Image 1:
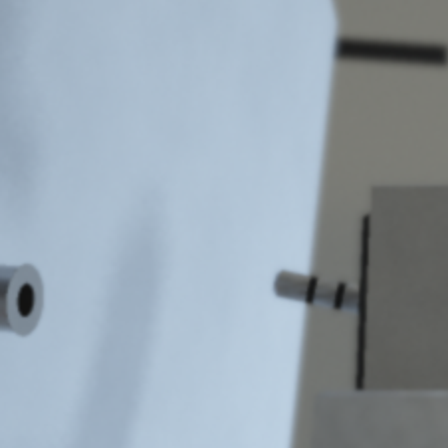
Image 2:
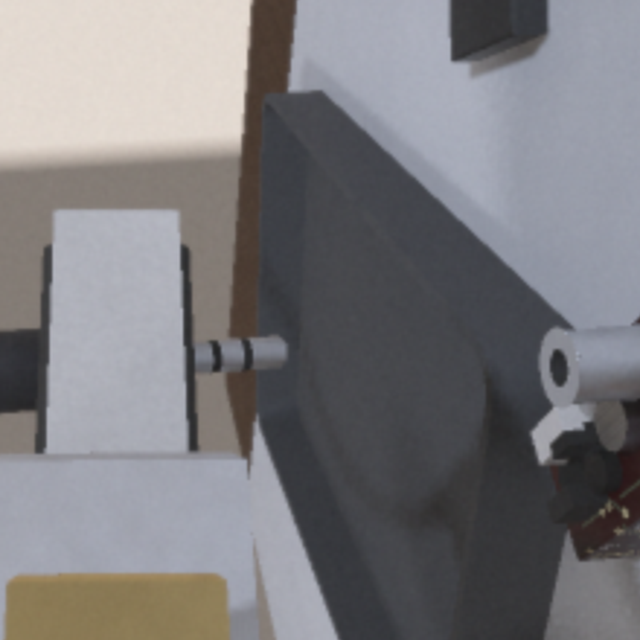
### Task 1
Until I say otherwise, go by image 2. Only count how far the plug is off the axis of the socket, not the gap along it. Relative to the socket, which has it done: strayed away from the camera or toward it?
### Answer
away
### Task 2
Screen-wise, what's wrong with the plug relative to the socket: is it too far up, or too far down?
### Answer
It's too far up on the screen.
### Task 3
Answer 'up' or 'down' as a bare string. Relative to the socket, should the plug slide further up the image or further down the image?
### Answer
down
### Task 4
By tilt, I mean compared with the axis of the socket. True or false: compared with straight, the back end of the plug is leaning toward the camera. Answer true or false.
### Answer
true
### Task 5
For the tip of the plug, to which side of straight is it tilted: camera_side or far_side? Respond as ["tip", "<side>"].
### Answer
["tip", "far_side"]
